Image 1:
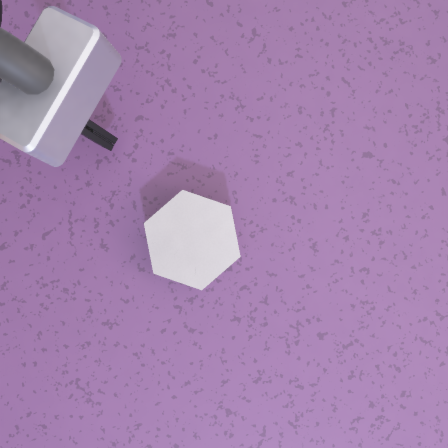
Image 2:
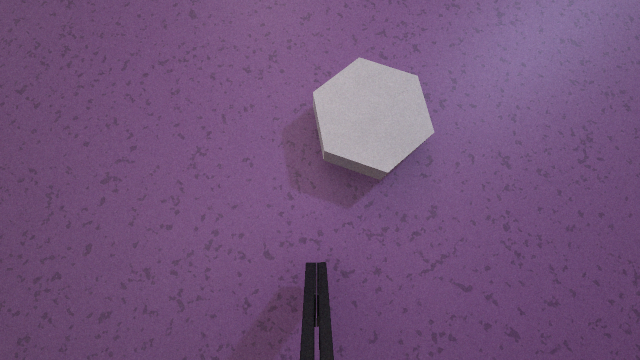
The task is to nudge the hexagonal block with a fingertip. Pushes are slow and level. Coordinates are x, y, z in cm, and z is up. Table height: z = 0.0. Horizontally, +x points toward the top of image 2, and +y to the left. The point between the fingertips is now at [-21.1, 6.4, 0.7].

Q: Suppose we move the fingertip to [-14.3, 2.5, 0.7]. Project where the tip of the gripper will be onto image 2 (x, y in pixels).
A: [397, 127]

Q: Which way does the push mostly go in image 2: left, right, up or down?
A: up

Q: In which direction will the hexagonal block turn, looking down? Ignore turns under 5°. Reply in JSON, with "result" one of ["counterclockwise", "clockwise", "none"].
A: {"result": "counterclockwise"}
